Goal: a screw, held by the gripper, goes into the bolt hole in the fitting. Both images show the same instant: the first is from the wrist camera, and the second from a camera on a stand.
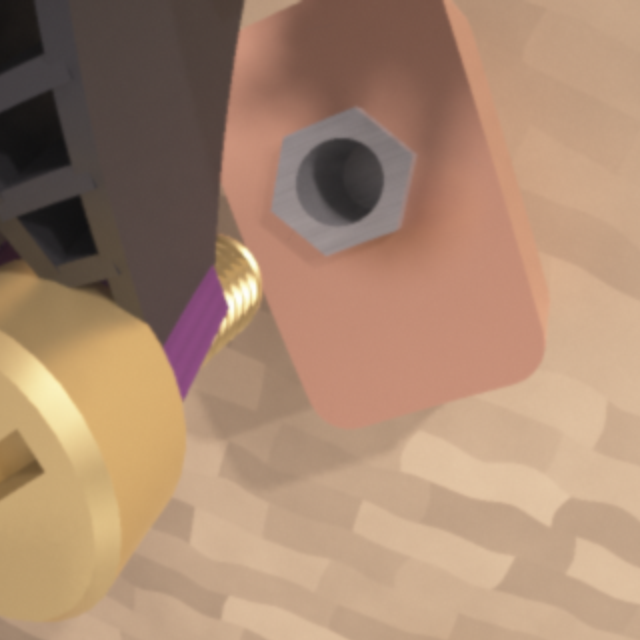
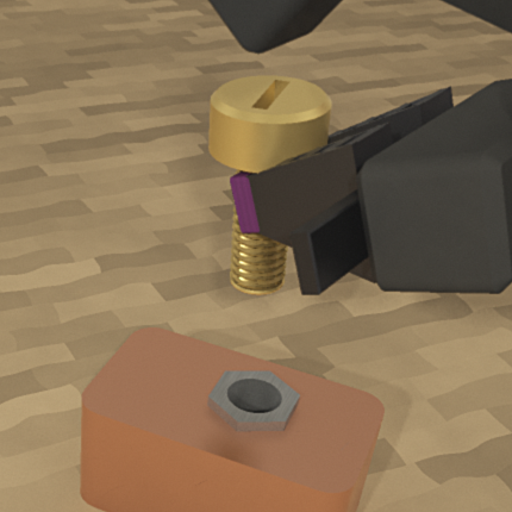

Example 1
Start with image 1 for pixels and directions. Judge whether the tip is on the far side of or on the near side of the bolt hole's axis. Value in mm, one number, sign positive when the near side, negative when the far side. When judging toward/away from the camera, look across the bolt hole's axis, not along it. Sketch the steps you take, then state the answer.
Image 1: tip at (214, 284), bolt hole at (338, 182)
Image 2: tip at (256, 281), bolt hole at (254, 395)
Let g be the gap along the axis, d the offset away from image 1's camera, and s the offset downward in image 1
s ≈ 10.9 mm
In image 1 it looks 25.2 mm out along the axis: 0.31 g + 0.94 d - 0.11 s = 25.2
In image 2 it looks 40.4 mm out along the axis: 0.79 g + 0.59 d + 0.18 s = 40.4
Solving: g = 36.7 mm, d = 16.0 mm
Answer: -16.0
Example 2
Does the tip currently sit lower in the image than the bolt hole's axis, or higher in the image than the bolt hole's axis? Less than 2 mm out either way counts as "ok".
Lower
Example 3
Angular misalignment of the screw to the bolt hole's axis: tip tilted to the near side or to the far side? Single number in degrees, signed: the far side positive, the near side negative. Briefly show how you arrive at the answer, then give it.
If it were straight, the screw would be seen about 30° from end-on
It's seen about 30° from end-on
Its tail end leans 30 - 30 = 0°
Answer: 0
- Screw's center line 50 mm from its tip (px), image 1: (53, 411)
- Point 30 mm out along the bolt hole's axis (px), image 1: (287, 194)
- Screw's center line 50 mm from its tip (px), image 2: (267, 148)
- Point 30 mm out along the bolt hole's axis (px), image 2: (265, 328)
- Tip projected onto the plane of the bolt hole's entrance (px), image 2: (244, 364)
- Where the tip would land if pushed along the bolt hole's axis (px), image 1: (289, 248)
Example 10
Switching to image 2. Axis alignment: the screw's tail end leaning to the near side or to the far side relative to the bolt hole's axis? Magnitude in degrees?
0 degrees
